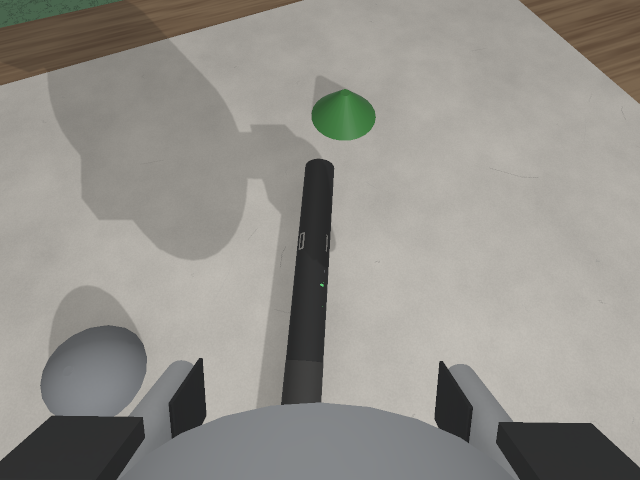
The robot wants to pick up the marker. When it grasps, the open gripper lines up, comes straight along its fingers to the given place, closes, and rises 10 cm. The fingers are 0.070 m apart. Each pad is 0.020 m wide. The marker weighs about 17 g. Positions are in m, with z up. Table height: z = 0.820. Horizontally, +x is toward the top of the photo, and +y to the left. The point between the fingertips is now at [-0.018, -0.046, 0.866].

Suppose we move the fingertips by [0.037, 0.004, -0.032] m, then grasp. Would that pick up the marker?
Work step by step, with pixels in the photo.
Open fingertips: [232, 294] and [391, 296]
Their height above the table: 0.015 m
Way in: clear.
The fingers overlap it by 0.009 m from their tips.
Width at the pads: 0.015 m
Once gripped, the pads press on it about 5° from head-on.
Weight: about 17 g
Center of mass: [309, 293]
The pads can hold that.
Answer: Yes.
